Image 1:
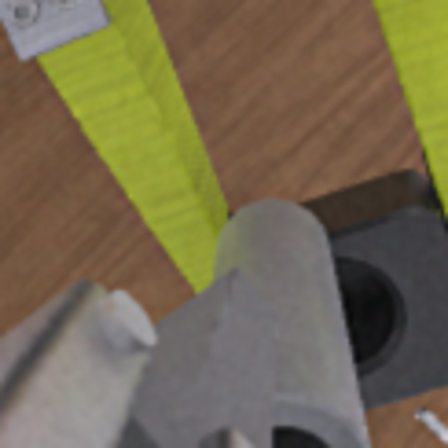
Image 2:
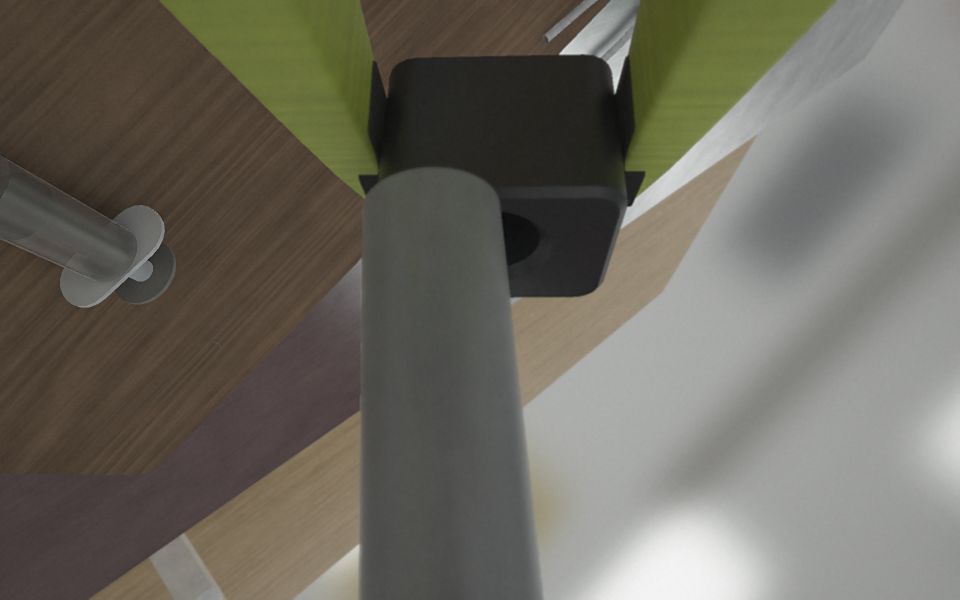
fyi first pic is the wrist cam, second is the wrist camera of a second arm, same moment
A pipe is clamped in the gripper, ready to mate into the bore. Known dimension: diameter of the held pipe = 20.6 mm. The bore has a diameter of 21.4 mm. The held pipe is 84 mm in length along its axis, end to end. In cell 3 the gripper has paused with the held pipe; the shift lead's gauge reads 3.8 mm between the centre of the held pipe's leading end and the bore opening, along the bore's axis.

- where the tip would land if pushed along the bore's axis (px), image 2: (432, 190)
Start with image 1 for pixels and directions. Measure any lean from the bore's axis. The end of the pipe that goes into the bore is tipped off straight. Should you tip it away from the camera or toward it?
toward
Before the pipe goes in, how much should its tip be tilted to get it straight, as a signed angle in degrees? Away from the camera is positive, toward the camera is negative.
-2°
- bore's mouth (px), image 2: (480, 249)
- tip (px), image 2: (431, 211)
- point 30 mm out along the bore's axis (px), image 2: (479, 413)
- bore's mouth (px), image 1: (340, 320)
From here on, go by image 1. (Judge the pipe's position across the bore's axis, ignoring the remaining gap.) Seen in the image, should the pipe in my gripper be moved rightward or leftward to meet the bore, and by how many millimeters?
Rightward, 13.9 mm
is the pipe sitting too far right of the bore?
no
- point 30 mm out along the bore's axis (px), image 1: (337, 390)
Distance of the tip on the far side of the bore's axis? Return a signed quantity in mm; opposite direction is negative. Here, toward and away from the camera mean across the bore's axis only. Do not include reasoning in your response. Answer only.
-13.0
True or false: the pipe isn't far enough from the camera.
True
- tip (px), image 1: (272, 253)
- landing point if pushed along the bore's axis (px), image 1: (274, 247)
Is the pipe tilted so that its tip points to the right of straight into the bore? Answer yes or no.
no
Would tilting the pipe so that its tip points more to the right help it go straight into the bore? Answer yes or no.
yes
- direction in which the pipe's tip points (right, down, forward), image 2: [-0.08, -0.89, 0.44]
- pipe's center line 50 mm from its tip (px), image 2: (450, 573)
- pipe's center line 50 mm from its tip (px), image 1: (276, 360)
